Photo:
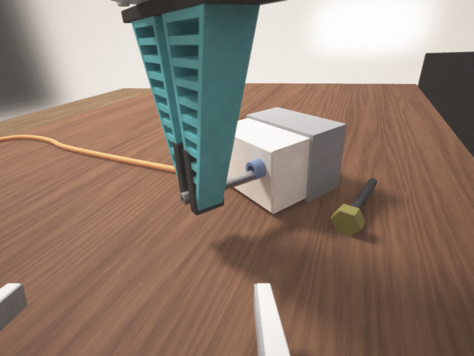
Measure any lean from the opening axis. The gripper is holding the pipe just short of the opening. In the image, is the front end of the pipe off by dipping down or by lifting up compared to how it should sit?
down
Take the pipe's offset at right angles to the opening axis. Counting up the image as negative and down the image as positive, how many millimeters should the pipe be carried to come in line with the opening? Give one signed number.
-2.7 mm
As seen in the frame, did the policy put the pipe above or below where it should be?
Below
